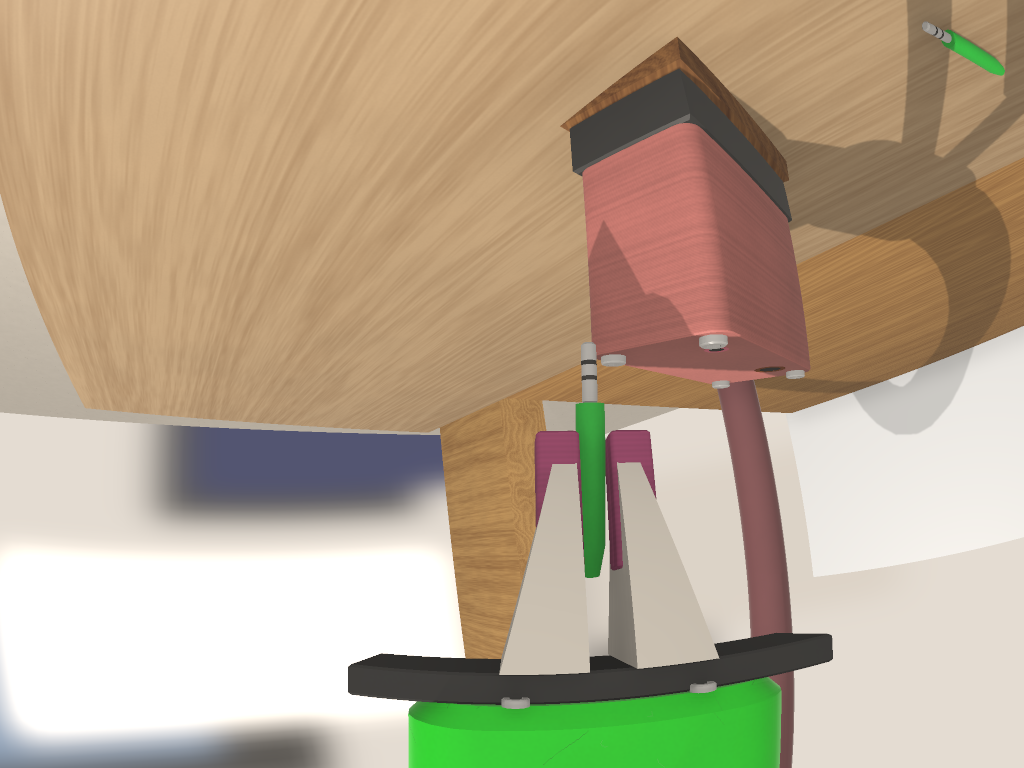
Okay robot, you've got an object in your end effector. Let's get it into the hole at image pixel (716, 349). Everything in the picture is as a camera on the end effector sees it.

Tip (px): (588, 343)
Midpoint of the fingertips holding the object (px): (591, 436)
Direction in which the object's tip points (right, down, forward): [0.00, -0.99, 0.15]
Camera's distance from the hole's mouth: 12.8 cm
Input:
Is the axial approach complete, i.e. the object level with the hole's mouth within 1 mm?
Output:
Yes
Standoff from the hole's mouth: 0.2 mm
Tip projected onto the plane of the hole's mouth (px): (588, 342)
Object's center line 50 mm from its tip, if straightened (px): (590, 563)
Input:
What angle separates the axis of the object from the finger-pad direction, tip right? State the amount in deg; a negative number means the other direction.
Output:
0
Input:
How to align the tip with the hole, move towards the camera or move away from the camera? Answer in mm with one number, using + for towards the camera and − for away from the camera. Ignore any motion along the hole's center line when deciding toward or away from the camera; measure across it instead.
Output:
-15.6
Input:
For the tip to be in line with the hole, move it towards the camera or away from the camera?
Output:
Away
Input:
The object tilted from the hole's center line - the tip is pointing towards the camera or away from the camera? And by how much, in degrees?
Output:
0°
